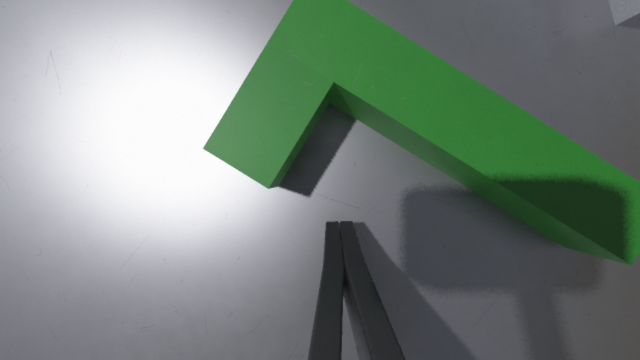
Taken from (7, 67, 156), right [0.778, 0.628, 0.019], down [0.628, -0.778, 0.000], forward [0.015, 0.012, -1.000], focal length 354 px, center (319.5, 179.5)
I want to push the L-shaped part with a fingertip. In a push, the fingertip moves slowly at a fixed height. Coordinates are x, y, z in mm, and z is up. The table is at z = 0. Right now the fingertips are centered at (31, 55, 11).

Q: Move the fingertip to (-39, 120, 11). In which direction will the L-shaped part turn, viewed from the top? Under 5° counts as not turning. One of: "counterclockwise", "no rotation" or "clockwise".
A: clockwise

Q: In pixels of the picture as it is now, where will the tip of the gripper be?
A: (305, 8)
